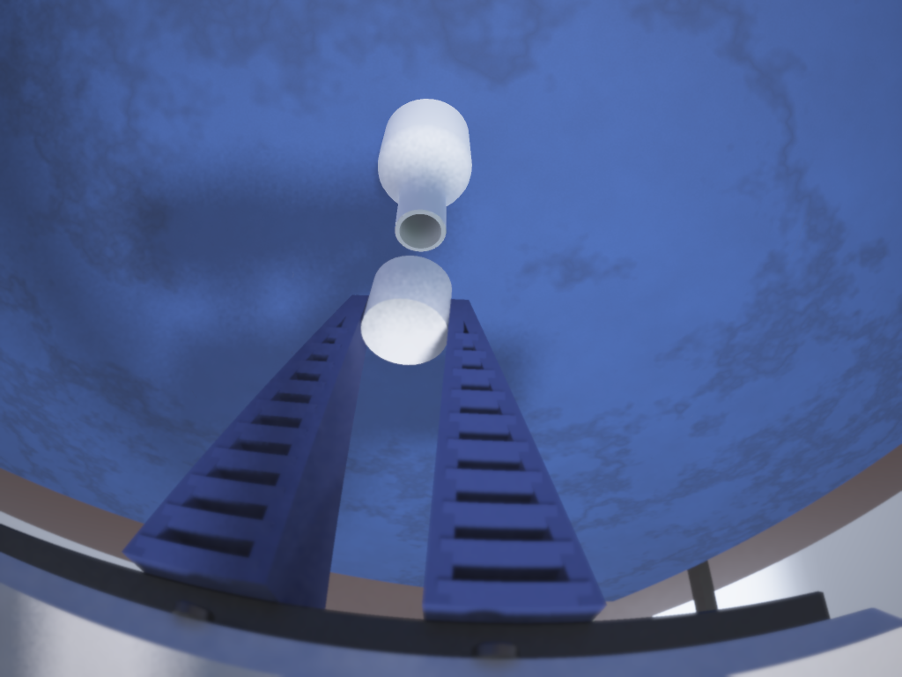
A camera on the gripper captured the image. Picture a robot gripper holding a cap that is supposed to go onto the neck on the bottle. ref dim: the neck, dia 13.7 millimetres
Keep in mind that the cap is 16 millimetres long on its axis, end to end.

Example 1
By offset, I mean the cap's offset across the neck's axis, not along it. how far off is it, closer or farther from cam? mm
closer, 1.1 mm
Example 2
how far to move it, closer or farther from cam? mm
farther, 1.1 mm
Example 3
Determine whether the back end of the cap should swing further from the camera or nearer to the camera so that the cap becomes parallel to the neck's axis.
further
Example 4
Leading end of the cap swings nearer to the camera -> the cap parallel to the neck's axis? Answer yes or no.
yes
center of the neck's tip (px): (420, 231)
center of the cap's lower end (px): (412, 288)
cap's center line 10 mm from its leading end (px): (407, 315)
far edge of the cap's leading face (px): (410, 318)
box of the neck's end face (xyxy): [394, 210, 445, 252]
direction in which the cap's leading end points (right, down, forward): [0.05, -0.67, 0.74]
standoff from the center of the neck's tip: 24.4 mm
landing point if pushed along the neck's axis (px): (416, 227)
